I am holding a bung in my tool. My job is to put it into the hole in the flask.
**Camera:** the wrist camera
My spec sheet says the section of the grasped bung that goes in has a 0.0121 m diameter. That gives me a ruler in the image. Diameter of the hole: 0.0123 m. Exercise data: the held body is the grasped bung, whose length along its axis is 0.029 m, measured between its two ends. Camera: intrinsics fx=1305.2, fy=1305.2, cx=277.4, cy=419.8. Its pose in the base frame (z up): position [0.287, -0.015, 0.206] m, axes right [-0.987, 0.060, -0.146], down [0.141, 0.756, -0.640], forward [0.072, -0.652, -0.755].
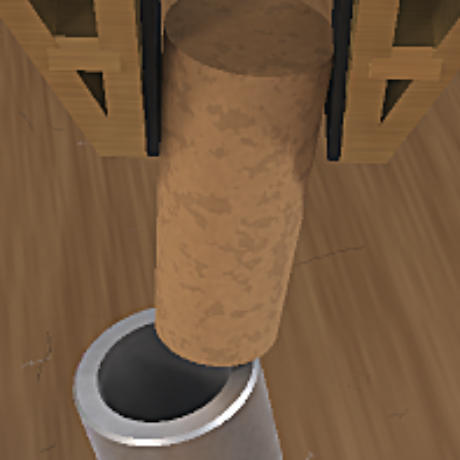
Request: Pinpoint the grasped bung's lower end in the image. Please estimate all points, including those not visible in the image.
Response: [216, 323]
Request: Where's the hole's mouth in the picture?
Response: [164, 369]
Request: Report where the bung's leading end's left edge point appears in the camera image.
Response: [155, 328]
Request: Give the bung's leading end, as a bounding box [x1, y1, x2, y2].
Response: [154, 284, 277, 366]
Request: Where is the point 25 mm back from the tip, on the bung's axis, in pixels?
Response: [245, 77]
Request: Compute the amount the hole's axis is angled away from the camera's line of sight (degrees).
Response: 44°
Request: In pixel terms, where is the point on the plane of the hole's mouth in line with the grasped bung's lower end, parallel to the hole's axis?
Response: [219, 336]
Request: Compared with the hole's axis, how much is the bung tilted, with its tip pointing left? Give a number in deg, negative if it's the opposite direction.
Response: 16
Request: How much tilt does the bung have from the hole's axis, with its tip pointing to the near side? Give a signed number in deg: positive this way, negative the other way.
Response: 0
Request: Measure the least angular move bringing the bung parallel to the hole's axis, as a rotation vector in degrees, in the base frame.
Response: [-3, 16, 0]
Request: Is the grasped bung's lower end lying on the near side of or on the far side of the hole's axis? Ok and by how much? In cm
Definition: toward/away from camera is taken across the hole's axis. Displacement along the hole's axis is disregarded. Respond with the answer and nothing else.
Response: Far side, 0.21 cm
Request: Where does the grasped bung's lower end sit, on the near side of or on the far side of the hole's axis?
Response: Far side
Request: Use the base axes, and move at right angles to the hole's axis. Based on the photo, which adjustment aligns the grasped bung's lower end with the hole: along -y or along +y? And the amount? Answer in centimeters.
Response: +y, 0.31 cm
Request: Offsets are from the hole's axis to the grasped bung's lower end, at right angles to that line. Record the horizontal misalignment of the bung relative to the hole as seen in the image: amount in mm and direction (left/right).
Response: 5.6 mm right
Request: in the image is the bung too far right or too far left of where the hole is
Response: too far right
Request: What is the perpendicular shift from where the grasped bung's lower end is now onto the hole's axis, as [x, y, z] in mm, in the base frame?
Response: [5.1, 3.1, 0.0]
